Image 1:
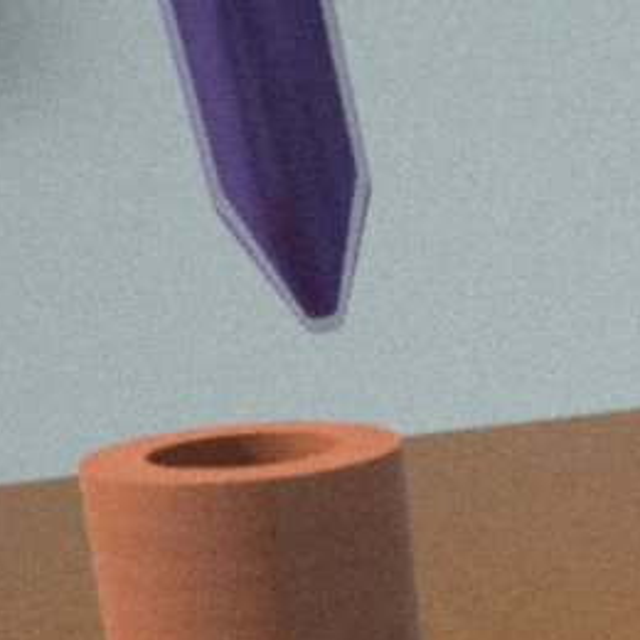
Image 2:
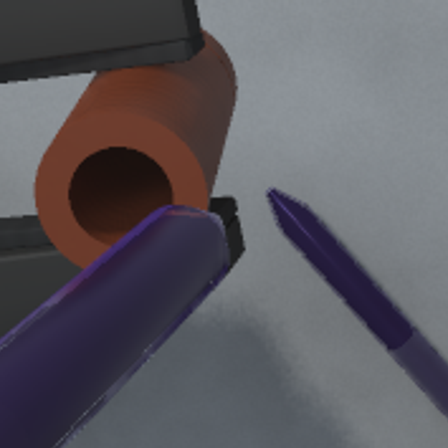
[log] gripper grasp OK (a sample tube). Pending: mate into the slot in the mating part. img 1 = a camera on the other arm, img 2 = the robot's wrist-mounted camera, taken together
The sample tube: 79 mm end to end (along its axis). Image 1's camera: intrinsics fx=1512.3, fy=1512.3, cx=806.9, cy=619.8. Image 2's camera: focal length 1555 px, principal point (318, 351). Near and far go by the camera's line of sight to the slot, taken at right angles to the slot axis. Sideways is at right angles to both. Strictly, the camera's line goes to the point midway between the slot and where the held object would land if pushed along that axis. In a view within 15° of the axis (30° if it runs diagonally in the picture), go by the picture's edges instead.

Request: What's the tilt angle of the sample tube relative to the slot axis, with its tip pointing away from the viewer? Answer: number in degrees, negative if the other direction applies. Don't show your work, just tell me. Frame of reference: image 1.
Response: 13
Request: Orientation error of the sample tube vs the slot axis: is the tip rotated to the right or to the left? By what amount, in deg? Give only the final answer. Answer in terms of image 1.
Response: Right, 7°
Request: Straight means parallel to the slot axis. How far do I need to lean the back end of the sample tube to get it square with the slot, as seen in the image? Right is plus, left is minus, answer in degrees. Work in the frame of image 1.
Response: 7°
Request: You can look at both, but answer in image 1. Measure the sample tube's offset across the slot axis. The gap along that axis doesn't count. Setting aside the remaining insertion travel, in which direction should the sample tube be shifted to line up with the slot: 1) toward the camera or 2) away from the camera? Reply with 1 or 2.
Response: 1
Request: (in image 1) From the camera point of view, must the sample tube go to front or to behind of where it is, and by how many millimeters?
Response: To front, 7 mm
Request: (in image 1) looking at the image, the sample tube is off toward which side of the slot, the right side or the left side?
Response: the right side
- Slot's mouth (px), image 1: (244, 449)
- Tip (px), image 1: (324, 326)
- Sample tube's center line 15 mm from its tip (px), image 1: (256, 41)
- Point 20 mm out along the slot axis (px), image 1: (188, 28)
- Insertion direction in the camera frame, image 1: [0.02, 0.95, 0.31]
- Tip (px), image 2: (212, 224)
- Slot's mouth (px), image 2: (121, 197)
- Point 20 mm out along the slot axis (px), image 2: (87, 275)
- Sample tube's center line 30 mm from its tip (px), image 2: (69, 358)
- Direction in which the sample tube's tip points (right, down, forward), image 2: [0.27, -0.38, 0.88]
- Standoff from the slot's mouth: 5 mm
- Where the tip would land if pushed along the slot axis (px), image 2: (216, 205)
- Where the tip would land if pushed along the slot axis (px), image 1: (335, 418)
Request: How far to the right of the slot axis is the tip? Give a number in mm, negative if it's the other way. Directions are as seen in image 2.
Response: 8
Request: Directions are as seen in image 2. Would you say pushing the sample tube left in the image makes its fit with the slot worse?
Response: No
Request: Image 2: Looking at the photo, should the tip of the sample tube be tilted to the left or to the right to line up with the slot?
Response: To the left.
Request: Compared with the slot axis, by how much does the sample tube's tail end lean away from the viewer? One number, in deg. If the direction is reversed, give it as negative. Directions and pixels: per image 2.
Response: 6
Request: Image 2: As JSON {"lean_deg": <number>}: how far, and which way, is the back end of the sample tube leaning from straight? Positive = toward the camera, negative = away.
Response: {"lean_deg": -6}
